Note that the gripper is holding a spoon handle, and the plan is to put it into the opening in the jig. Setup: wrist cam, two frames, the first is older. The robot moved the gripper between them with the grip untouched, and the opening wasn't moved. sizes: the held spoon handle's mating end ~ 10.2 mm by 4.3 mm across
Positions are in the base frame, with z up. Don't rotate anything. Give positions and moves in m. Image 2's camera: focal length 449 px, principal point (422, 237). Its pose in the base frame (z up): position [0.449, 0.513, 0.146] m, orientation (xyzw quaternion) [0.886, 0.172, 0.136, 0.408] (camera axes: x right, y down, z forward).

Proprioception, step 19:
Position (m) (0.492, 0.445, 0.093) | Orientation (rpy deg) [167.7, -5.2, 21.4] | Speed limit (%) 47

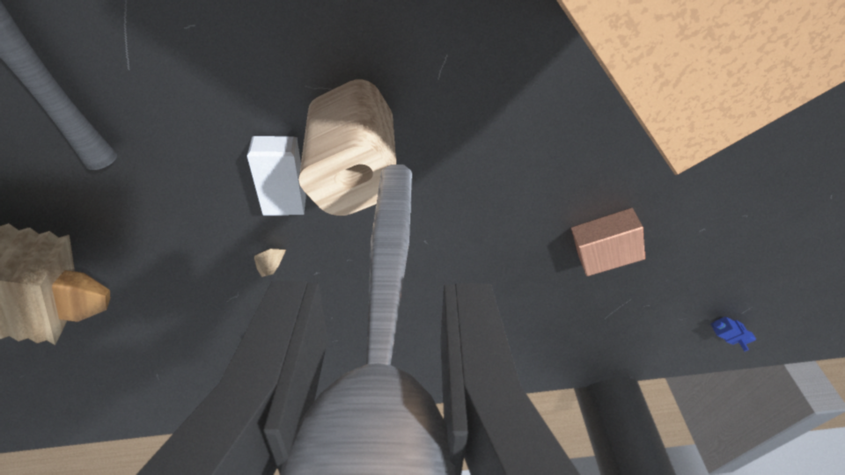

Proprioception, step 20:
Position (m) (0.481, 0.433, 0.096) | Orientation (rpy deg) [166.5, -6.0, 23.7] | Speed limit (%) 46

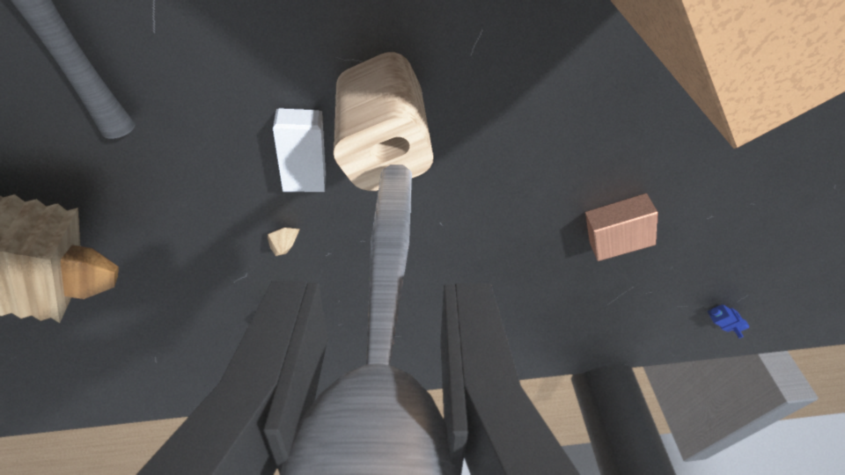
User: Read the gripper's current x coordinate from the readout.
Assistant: 0.481
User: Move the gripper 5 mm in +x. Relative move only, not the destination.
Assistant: (0.005, 0.000, 0.000)
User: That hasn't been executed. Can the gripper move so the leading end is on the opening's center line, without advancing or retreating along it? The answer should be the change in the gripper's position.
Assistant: (-0.004, 0.003, 0.000)
